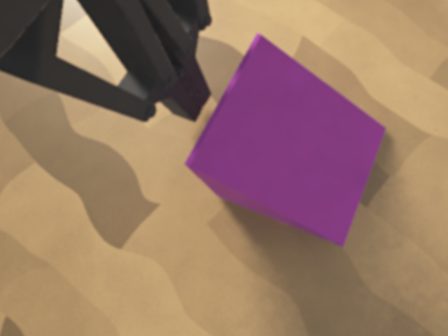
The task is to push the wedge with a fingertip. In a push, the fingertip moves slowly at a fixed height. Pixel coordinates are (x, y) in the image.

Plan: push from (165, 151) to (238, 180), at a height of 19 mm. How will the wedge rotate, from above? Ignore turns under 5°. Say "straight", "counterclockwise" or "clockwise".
counterclockwise
